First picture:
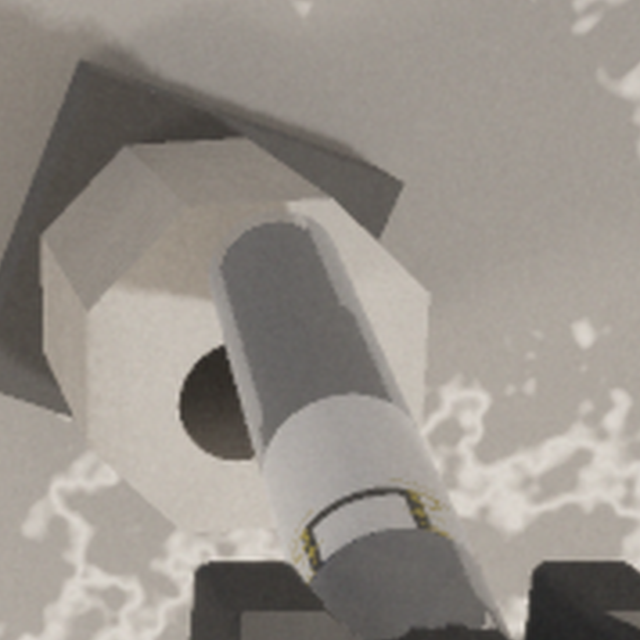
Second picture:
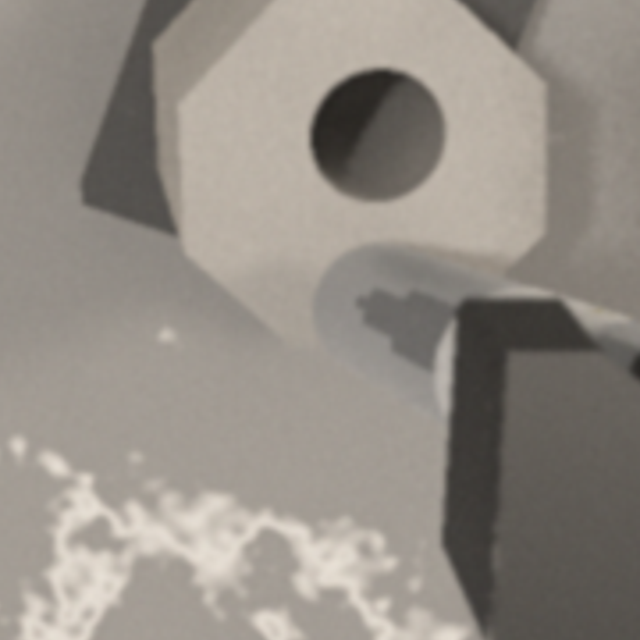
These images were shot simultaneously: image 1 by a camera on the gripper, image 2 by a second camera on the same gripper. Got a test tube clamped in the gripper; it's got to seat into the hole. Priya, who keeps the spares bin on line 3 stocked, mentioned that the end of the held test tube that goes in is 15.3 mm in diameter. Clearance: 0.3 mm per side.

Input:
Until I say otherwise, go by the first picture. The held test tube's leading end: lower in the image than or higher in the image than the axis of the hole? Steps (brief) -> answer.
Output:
Tip at (272, 268), hole at (241, 401)
Gap along the axis ≈ 7.9 mm
Pushed straight in, it lands at (258, 255)
Its miss has a component of 146.2 px toward the top of the picture
Scale that way ≈ 7.88 px/mm
Offset = 146.2 / 7.88 = 18.6 mm
Answer: higher

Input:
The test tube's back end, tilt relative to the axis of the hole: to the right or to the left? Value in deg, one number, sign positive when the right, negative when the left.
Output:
-4

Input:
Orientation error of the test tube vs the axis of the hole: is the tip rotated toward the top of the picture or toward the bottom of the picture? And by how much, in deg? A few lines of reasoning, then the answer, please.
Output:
Tip at (272, 268)
50 mm back along its center line: (338, 451)
If it were straight, that would be at (388, 377)
The difference has a component of 76.0 px toward the bottom of the picture
At about 10.01 px/mm, that's 76.0 / 10.01 = 7.6 mm
Its back end leans asin(7.6 / 50) = 9° that way, so its tip points toward the top of the picture
Answer: 9° up
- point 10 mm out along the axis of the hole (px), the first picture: (258, 423)
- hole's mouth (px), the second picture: (377, 135)
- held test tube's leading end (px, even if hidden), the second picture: (376, 308)
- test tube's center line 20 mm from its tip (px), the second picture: (421, 328)
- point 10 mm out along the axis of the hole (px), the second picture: (391, 152)
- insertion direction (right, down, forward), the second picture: [0.00, -0.26, 0.96]
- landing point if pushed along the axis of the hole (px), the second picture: (366, 290)
